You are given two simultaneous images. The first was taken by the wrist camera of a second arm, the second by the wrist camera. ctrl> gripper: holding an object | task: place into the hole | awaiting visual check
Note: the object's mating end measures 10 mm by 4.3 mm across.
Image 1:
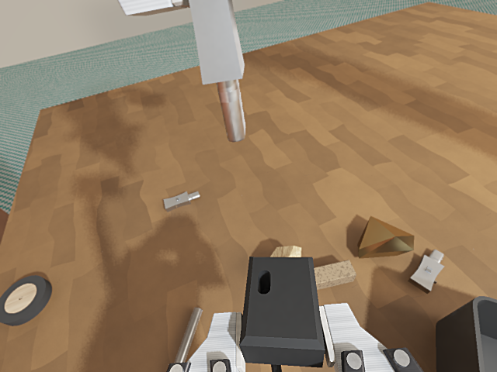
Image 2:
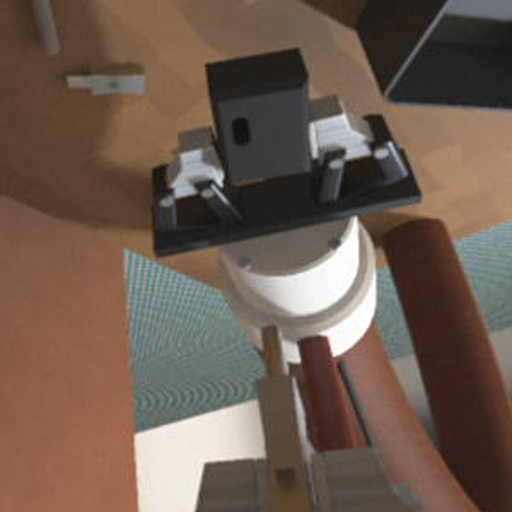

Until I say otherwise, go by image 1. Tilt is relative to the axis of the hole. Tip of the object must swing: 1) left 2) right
1
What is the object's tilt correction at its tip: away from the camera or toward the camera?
The tip needs 3° away from the camera.
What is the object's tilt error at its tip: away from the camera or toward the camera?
The tip is off by 3° toward the camera.
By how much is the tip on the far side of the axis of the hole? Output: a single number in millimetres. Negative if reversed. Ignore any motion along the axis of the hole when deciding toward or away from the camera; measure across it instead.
-2.8
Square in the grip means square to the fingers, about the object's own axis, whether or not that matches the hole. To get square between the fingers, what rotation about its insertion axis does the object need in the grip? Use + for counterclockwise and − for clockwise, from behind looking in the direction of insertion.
-5°
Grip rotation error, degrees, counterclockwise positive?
+5°
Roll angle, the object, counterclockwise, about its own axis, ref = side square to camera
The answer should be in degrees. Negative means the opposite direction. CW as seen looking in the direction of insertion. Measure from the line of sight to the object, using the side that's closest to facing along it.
-6
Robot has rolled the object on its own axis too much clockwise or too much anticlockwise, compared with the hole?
anticlockwise
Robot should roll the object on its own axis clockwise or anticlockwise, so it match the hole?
clockwise
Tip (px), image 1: (237, 134)
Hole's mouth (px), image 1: (264, 281)
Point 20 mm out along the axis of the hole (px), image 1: (259, 249)
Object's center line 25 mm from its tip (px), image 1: (215, 13)
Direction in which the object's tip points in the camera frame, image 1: [0.14, 0.83, 0.54]
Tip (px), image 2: (272, 336)
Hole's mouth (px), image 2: (241, 132)
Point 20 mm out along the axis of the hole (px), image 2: (249, 178)
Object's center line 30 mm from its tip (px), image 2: (291, 479)
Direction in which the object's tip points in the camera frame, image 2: [-0.03, -0.70, 0.71]
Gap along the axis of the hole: 66.8 mm
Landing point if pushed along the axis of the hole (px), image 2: (238, 140)
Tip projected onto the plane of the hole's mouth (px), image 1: (260, 288)
